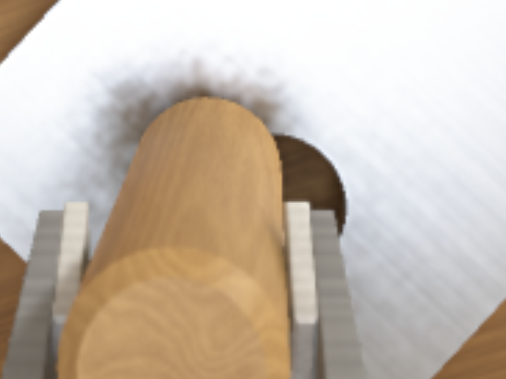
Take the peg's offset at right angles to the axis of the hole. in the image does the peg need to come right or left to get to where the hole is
right
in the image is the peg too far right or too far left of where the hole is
too far left
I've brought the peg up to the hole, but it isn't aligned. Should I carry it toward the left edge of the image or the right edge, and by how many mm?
The right edge, 8.7 mm
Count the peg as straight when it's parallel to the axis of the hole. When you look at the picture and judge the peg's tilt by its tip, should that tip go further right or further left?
The tip should go further left.
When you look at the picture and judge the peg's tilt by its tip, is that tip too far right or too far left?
The tip is too far right.
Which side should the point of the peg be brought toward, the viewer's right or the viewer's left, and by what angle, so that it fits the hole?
The viewer's left, 2°
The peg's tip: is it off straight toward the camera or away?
Away, by 3°.
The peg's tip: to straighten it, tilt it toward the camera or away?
Toward, by 3°.
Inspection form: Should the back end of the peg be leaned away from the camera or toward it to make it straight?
The back end should be leaned 3° away from the camera.
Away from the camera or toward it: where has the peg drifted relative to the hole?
Toward it
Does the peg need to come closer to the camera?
No.
